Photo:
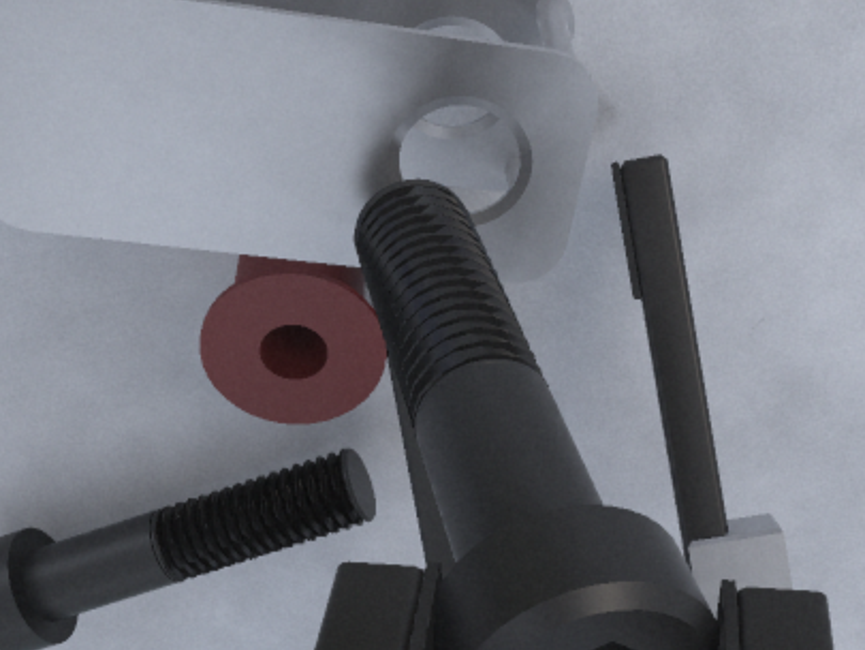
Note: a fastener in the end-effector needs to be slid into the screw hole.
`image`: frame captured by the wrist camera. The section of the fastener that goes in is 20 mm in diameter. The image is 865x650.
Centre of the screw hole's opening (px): (460, 164)
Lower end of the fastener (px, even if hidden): (411, 229)
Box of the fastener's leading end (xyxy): [357, 180, 464, 275]
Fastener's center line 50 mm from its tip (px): (481, 408)
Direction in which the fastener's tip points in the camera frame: [-0.26, -0.61, 0.75]
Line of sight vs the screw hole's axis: 27 degrees
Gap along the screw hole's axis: 6.9 mm
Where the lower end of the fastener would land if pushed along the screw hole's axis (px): (410, 208)
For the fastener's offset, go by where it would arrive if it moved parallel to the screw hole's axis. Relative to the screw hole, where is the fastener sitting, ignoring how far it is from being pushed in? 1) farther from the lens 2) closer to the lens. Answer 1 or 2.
1
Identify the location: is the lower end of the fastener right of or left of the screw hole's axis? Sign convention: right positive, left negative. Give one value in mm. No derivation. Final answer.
-8.8
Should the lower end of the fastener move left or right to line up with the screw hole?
Right
